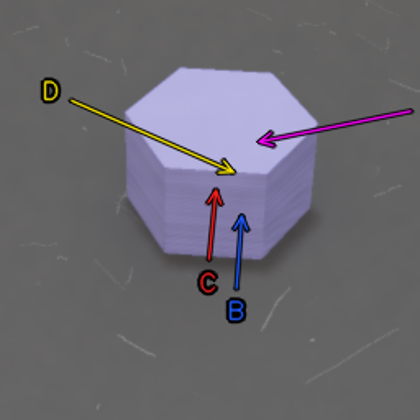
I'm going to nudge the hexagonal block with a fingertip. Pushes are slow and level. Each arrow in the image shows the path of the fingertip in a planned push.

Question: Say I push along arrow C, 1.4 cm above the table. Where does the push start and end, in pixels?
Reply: From (209, 259) to (215, 190)

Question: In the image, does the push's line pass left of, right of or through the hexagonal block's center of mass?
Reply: Through it

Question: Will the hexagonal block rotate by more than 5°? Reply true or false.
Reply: false
